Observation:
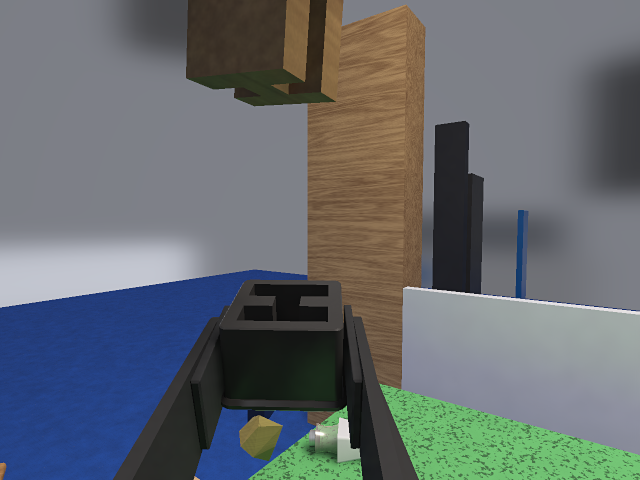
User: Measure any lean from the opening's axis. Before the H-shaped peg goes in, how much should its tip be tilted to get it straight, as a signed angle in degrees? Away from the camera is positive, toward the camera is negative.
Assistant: +10°

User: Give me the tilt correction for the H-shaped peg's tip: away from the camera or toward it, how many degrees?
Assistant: Away from the camera, 10°

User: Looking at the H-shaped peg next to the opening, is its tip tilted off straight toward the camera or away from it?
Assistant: Its tip is tilted off toward the camera.

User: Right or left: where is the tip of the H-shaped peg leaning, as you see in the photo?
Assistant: left

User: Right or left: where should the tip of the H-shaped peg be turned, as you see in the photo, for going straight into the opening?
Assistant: right

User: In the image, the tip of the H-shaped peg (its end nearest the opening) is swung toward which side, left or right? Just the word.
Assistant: left

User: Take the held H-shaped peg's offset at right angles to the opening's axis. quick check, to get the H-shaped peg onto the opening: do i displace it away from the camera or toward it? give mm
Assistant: away from the camera, 12.2 mm

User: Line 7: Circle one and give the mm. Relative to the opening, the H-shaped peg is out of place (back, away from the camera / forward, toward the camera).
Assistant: Forward, toward the camera, 12.2 mm

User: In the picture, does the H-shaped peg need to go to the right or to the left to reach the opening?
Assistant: It needs to go to the right.

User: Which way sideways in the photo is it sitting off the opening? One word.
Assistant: left

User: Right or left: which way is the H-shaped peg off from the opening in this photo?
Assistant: It's off to the left.
